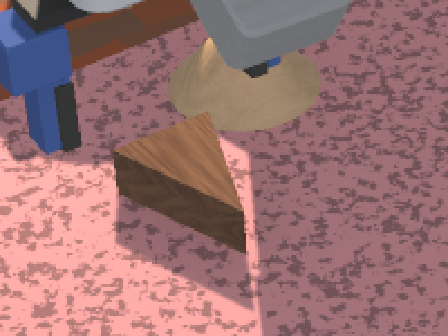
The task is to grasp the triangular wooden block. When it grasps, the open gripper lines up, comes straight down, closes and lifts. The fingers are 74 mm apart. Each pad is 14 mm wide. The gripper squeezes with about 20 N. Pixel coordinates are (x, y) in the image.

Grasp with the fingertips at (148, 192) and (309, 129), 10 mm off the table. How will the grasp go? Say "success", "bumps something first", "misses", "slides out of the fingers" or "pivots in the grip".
bumps something first
